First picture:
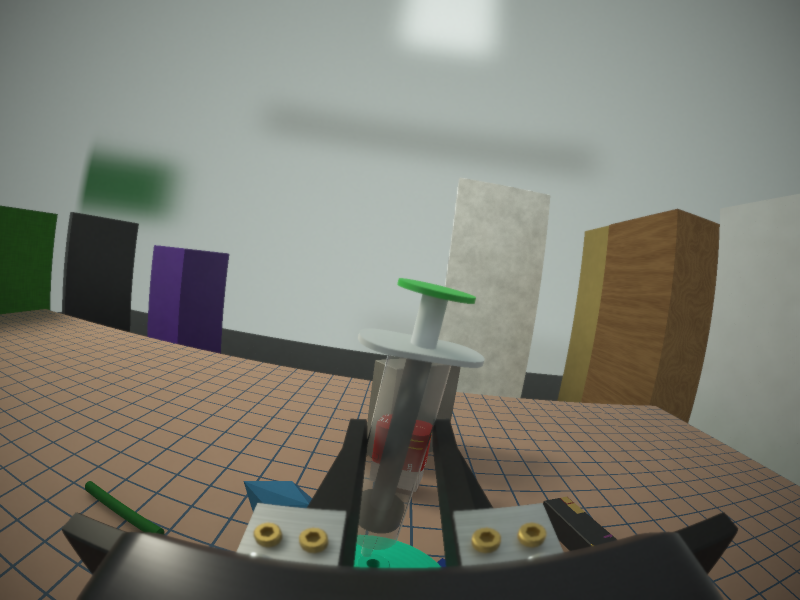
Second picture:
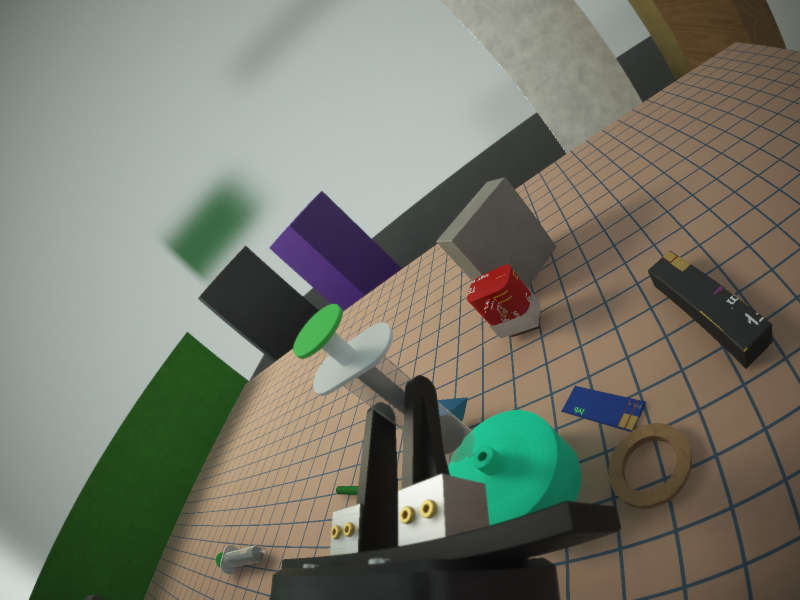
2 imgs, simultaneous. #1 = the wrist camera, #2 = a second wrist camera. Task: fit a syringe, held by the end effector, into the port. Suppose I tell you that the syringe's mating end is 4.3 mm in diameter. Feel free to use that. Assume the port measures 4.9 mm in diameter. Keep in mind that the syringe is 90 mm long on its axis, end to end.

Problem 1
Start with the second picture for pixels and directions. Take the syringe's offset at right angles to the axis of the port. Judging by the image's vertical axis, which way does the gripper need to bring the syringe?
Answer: Up
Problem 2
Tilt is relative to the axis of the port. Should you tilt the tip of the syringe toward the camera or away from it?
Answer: toward
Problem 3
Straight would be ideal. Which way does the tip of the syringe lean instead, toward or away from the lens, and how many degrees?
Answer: Away from the lens, 6°
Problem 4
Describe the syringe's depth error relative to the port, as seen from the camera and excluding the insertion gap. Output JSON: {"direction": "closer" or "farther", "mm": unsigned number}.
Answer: {"direction": "farther", "mm": 2.0}
